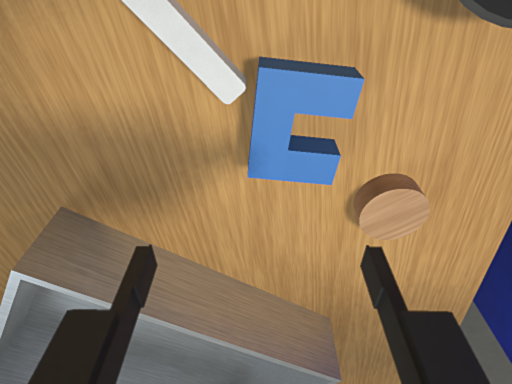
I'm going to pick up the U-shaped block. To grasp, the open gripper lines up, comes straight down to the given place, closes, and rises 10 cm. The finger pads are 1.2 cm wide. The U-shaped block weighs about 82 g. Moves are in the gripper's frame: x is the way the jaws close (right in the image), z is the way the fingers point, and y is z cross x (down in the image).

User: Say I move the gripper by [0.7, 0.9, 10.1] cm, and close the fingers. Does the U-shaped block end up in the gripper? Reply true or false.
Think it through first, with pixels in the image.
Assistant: Open fingertips: [210, 145] and [330, 145]
Their height above the table: 3.0 cm
Way in: clear.
Between the pads: nothing. They close 0.6 cm short of it.
Answer: false
